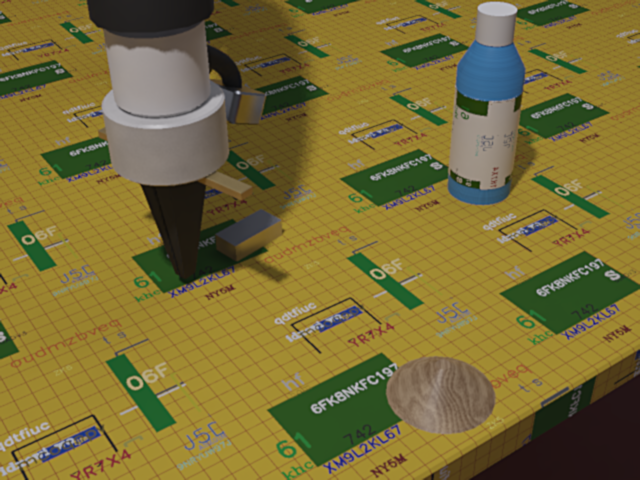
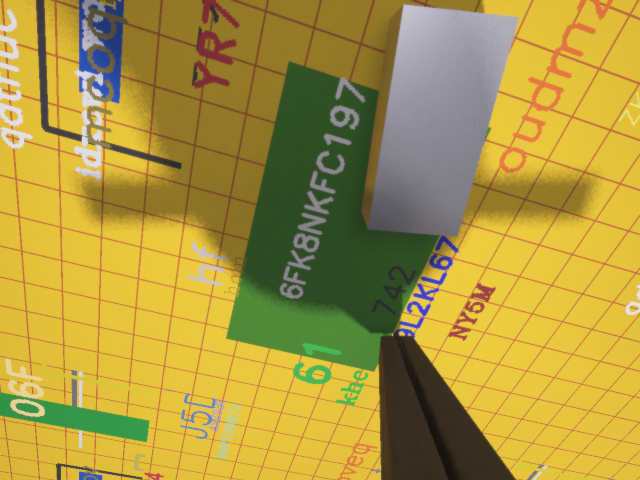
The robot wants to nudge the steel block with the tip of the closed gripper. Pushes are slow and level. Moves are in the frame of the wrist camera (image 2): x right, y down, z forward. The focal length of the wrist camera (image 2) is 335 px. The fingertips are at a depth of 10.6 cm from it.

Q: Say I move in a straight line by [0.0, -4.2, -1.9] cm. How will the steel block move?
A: It slides along with almost no turn.

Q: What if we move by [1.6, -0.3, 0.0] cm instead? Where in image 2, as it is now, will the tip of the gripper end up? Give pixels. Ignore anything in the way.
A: [445, 337]

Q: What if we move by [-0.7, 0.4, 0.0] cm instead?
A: [373, 357]

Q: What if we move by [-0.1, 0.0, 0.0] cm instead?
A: [390, 346]

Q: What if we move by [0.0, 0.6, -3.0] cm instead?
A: [424, 415]
